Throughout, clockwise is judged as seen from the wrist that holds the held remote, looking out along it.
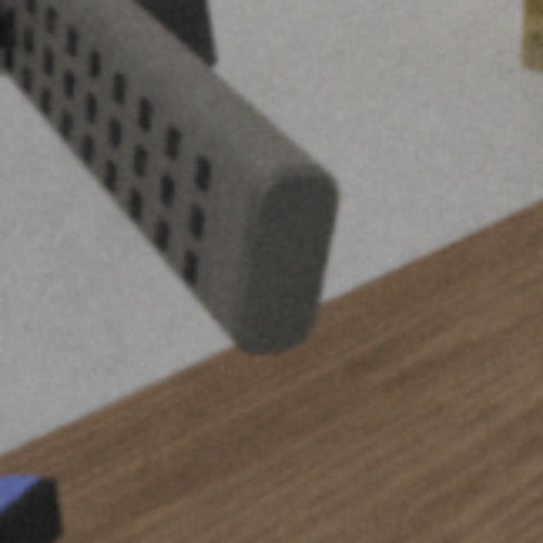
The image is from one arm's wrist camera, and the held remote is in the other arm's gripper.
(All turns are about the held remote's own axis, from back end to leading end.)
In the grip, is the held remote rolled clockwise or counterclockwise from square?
Counterclockwise
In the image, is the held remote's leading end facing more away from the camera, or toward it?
Toward
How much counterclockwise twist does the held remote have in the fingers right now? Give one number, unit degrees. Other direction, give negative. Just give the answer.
15.7
